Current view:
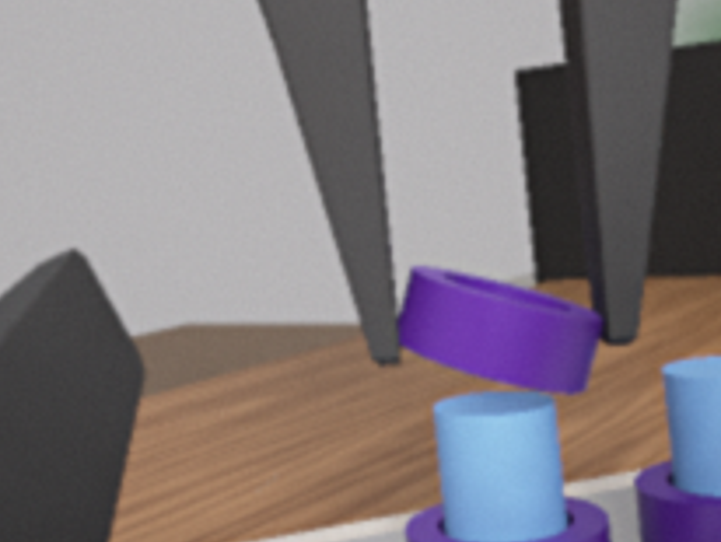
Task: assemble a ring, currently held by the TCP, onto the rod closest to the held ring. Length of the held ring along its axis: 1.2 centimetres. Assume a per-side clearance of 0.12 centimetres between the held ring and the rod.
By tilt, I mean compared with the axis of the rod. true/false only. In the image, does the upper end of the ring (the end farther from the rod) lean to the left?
false
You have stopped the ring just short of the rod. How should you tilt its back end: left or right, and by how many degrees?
Left, 20°
